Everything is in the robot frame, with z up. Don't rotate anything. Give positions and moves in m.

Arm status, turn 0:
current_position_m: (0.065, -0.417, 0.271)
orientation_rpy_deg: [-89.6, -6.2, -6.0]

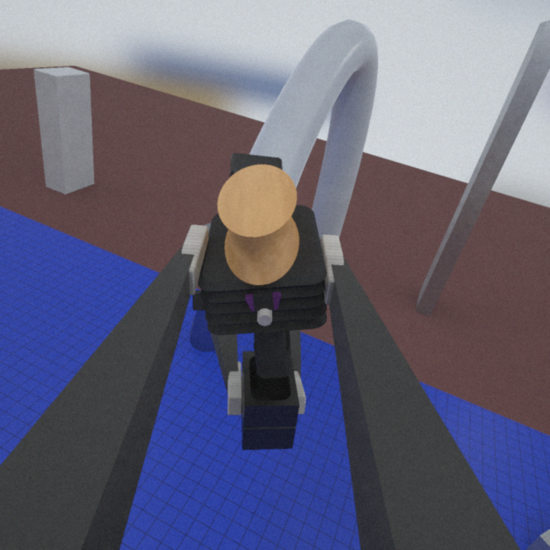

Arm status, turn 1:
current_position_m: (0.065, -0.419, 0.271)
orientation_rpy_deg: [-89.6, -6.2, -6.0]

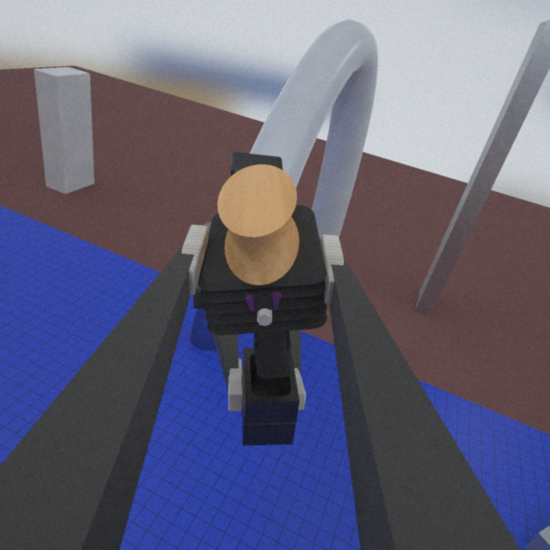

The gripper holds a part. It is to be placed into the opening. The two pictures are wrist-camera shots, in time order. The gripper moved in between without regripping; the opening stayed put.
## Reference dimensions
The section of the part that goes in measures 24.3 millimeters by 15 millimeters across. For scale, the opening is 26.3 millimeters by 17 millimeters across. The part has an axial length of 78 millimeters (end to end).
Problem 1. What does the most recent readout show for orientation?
[-89.6, -6.2, -6.0]

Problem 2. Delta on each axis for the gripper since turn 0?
(0.000, -0.002, 0.000)
